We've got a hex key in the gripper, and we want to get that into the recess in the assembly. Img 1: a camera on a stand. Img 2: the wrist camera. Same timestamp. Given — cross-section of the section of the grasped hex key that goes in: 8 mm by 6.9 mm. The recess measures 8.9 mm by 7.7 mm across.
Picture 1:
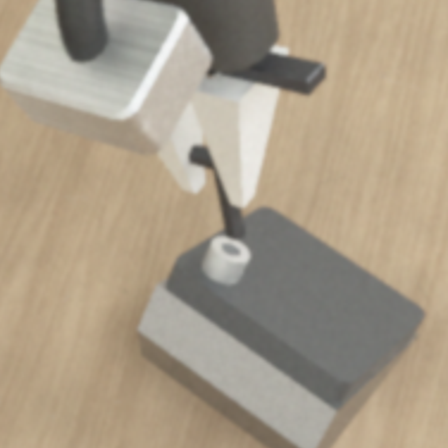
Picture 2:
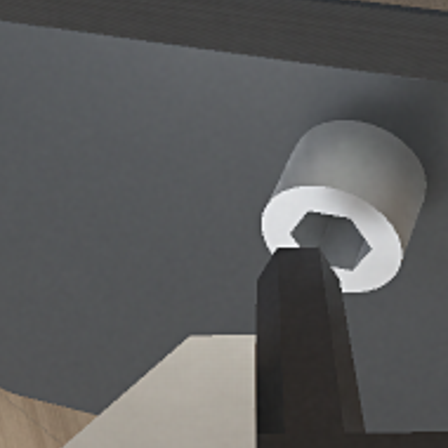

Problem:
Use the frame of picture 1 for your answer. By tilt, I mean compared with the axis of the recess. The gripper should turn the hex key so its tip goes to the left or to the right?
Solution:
So the tip goes to the left.
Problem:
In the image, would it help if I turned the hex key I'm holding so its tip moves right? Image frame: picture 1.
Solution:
No
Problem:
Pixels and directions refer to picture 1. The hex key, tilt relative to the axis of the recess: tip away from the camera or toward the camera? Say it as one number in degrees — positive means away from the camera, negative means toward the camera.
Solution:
+16
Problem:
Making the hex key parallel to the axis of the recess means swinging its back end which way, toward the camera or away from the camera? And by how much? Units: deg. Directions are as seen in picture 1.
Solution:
Away, 16°
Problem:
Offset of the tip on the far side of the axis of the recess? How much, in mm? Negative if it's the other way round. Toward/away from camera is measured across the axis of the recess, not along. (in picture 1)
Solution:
-3.2
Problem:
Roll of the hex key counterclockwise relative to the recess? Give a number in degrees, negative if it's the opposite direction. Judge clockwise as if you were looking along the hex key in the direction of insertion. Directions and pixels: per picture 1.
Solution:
0
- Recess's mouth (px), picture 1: [230, 249]
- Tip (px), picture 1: [236, 234]
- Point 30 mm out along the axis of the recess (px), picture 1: [260, 184]
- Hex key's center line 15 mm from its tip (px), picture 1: [230, 203]
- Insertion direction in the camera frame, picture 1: [-0.33, 0.76, 0.56]
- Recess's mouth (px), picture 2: [330, 241]
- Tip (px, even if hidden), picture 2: [298, 278]
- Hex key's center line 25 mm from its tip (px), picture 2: [309, 419]
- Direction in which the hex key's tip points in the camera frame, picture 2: [0.00, -0.39, 0.92]
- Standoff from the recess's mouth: 8.6 mm
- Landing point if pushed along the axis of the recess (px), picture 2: [324, 218]
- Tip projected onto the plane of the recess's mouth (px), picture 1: [227, 253]
